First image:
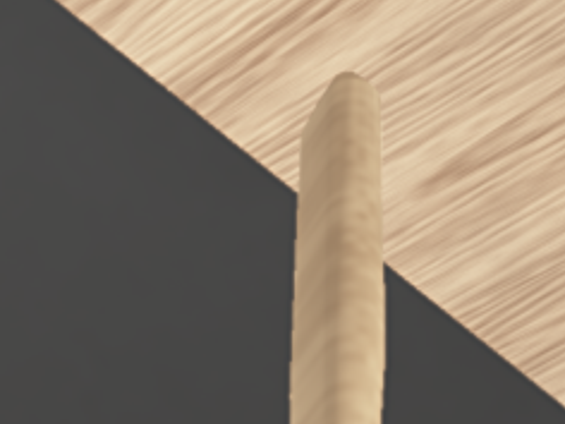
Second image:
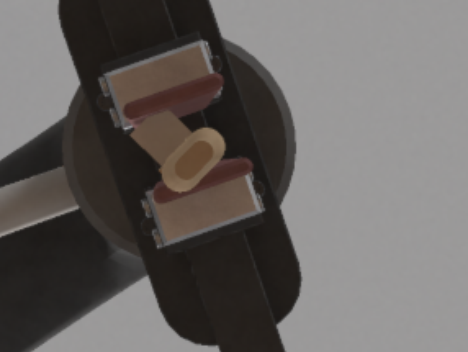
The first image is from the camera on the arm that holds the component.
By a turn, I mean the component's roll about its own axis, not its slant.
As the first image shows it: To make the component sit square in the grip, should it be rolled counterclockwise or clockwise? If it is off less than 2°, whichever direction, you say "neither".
counterclockwise
